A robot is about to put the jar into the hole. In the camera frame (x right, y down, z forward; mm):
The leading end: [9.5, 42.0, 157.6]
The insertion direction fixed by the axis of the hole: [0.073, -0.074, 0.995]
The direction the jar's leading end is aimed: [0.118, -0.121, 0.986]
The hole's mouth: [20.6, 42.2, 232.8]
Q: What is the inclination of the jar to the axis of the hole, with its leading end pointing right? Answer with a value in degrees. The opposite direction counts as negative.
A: 3

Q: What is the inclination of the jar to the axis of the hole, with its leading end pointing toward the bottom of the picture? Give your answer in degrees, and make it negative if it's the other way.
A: -3

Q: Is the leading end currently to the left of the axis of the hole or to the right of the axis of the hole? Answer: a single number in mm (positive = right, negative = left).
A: -6

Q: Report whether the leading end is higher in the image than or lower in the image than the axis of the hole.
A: higher
